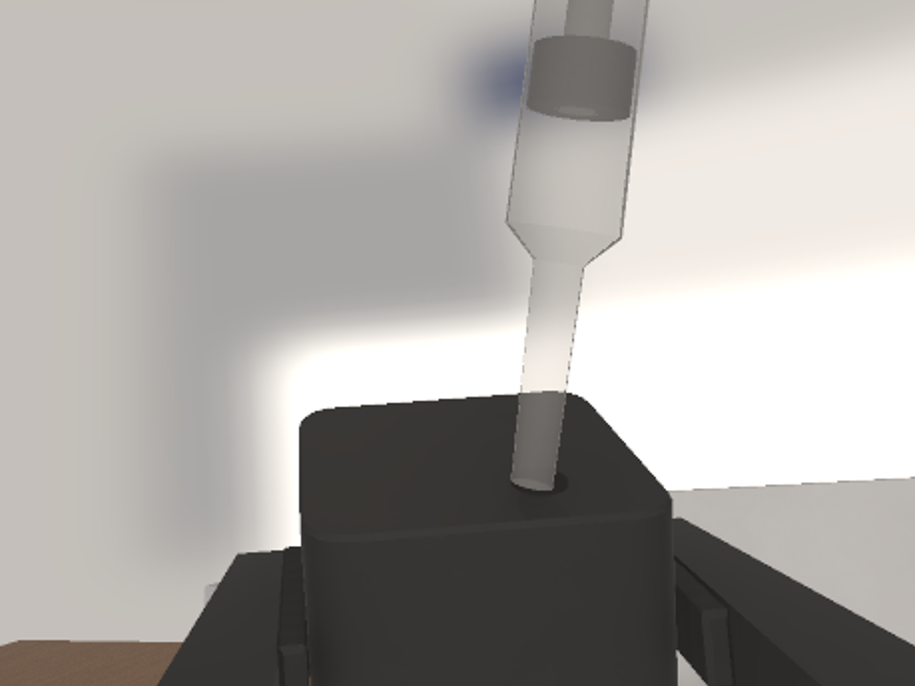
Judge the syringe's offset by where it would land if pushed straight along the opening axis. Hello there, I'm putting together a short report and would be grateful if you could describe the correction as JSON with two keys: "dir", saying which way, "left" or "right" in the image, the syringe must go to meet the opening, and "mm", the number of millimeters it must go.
{"dir": "right", "mm": 0.7}
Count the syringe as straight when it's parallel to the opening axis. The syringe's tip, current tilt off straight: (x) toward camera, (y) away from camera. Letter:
x
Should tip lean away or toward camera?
away
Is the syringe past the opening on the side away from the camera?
No
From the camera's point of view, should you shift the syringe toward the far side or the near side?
The far side
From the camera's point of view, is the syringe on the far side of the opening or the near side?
The near side
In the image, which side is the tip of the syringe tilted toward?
Left
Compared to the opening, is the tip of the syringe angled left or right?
Left.
